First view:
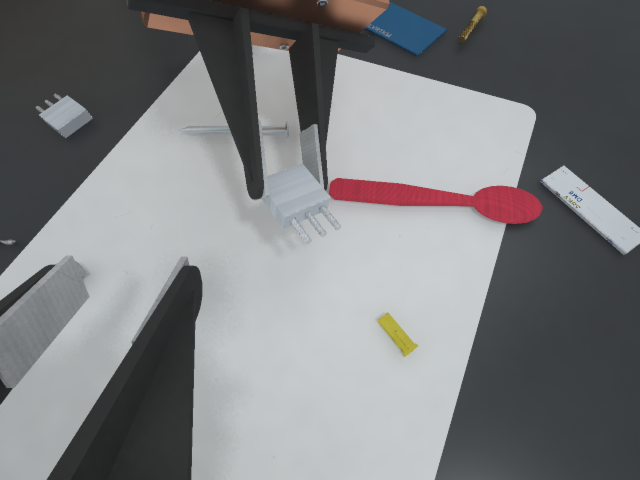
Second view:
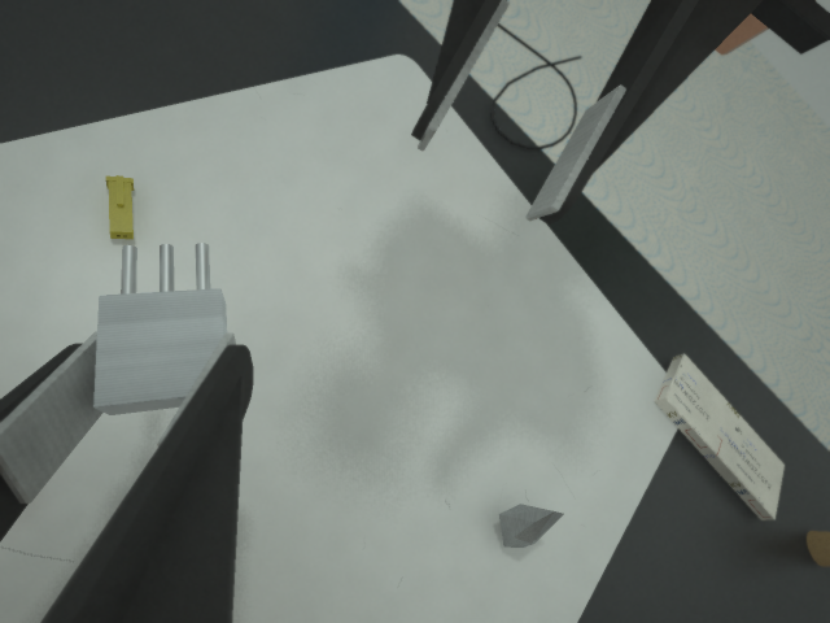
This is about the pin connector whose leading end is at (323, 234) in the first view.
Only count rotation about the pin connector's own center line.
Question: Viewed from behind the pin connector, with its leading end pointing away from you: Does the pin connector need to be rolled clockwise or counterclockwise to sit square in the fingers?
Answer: Counterclockwise

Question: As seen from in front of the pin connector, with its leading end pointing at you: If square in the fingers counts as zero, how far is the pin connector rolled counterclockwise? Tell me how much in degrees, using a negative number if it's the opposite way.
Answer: 13.5
